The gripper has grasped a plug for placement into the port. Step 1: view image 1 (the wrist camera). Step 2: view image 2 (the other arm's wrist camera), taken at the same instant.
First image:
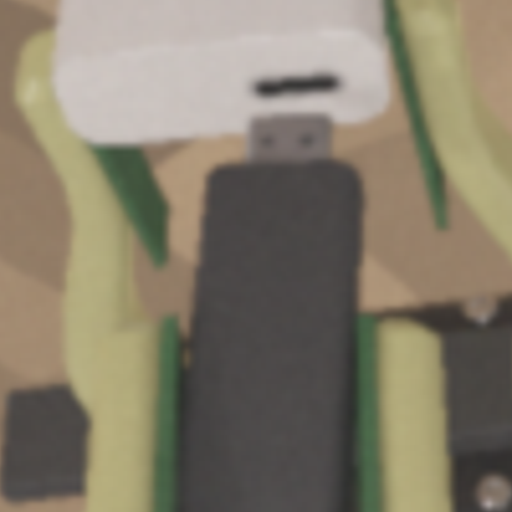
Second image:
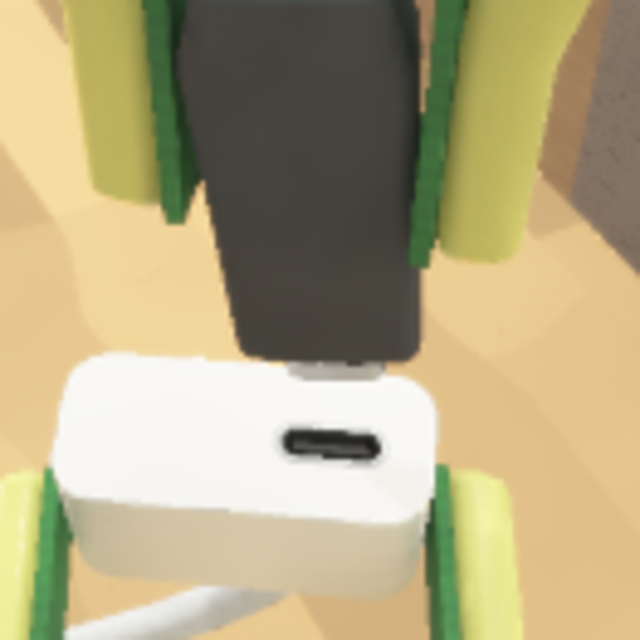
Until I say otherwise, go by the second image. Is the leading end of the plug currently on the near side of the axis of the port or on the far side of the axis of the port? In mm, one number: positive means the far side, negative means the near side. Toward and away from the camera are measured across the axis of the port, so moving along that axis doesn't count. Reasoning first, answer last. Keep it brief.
The second image: tip at x=335, y=369, port at x=330, y=444
The first image: tip at x=291, y=119, port at x=295, y=85
Let g be the gap along the axis, d the offset away from the second image's camera, and s the offset to the right in the second image
s ≈ 0.0 mm
In the second image it looks 6.2 mm out along the axis: 0.49 g + 0.87 d = 6.2
In the first image it looks 3.2 mm out along the axis: 0.79 g - 0.61 d - 0.09 s = 3.2
Solving: g = 6.7 mm, d = 3.4 mm
Answer: 3.4
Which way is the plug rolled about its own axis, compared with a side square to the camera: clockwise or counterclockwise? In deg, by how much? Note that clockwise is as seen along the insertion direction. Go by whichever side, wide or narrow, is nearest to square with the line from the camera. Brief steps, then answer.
Across its tip, its midline runs from x=285, y=367 to x=384, y=371
Square to the camera, that would run from x=285, y=374 to x=384, y=364
So it's rolled about 9° clockwise
Answer: 9 degrees clockwise
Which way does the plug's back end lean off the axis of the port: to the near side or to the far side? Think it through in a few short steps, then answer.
If it were straight, the plug would be seen about 32° from end-on
It's seen about 31° from end-on
Its back end leans 32 - 31 = 1° to the near side, so its tip points to the far side
Answer: Near side
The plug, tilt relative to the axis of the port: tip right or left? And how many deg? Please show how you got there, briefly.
Tip at x=335, y=369
30 mm back along its center line: x=310, y=133
If it were straight, that would be at x=347, y=123
The difference has a component of 36.6 px left
At about 15.5 px/mm, that's 36.6 / 15.5 = 2.4 mm
Its back end leans asin(2.4 / 30) = 5° that way, so its tip points right
Answer: 5 degrees right
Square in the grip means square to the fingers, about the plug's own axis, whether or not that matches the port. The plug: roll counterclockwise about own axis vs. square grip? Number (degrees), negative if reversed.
8
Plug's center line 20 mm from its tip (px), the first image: x=276, y=306
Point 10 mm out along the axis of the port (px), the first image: x=297, y=167
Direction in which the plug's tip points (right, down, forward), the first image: [0.05, -0.94, 0.34]
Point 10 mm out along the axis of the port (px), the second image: x=334, y=382
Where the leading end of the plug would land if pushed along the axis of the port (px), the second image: x=332, y=410
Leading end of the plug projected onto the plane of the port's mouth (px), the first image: x=290, y=64
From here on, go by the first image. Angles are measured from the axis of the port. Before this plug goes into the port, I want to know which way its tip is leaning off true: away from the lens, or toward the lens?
Toward the lens
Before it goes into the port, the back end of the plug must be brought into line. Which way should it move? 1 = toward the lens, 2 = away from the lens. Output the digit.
1
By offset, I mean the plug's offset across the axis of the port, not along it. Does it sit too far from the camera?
No.
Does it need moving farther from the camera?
Yes.
